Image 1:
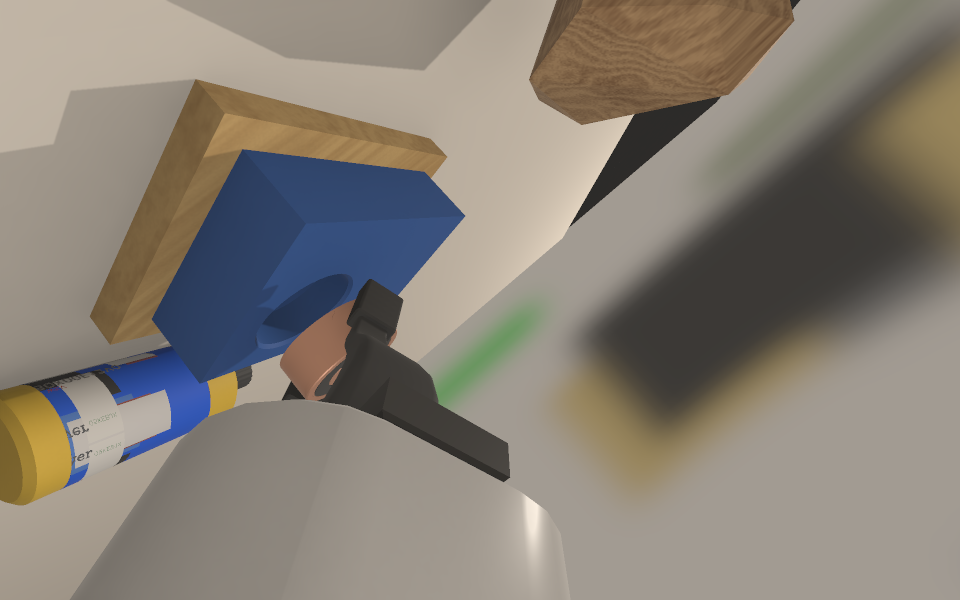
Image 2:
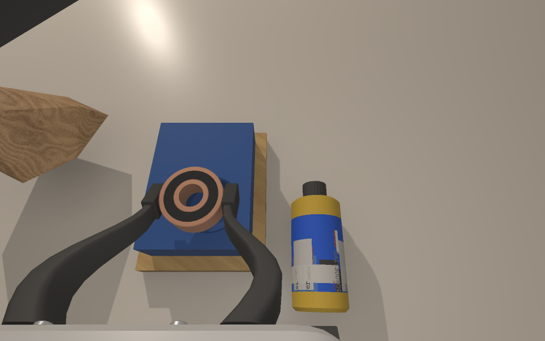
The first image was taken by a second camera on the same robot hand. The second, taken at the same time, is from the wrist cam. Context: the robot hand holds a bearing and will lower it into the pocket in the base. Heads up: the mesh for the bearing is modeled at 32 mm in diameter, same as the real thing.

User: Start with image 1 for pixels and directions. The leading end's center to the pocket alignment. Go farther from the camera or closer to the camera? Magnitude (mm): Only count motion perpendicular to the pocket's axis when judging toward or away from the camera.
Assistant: 6 mm farther
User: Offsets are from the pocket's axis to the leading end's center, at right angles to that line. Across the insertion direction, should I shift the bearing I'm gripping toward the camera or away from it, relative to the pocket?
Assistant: I should shift it away from the camera.
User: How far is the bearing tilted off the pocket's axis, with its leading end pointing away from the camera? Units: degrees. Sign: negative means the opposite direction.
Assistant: 0
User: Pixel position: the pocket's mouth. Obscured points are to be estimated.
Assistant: (307, 311)
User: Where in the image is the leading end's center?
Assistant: (328, 334)
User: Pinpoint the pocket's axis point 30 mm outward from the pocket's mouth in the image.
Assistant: (367, 385)
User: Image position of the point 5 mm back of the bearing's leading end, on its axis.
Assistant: (339, 346)
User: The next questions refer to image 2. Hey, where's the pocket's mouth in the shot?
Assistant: (210, 203)
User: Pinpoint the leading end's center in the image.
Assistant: (197, 203)
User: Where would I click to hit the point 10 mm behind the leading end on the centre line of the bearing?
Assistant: (192, 196)
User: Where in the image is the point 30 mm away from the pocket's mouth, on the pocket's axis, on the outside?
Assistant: (197, 183)
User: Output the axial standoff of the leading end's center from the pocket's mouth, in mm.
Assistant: 12
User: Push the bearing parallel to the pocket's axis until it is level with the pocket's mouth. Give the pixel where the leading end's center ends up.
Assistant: (202, 209)
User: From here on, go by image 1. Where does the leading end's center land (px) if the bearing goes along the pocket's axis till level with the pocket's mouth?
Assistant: (305, 305)
